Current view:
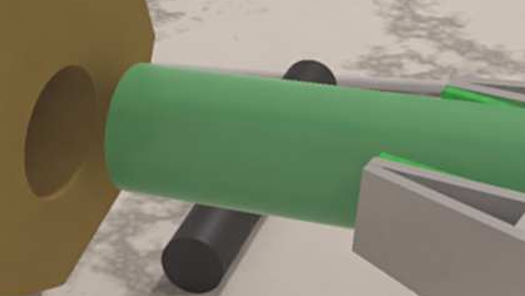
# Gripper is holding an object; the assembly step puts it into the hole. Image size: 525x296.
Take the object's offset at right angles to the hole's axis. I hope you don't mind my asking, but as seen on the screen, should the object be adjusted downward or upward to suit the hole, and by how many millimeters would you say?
Downward, 3.9 mm
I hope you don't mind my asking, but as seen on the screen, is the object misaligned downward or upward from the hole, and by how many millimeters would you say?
Upward, 3.9 mm
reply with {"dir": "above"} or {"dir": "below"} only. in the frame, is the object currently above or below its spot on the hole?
{"dir": "above"}
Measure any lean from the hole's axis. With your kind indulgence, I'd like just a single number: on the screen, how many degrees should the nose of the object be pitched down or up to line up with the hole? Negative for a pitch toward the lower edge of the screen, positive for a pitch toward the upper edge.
+5°
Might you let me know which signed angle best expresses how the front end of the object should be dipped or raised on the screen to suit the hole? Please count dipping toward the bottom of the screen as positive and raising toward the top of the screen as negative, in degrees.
-5°
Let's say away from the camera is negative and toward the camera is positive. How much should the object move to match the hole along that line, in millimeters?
+12.1 mm
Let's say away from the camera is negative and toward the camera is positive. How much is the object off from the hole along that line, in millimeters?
-12.1 mm
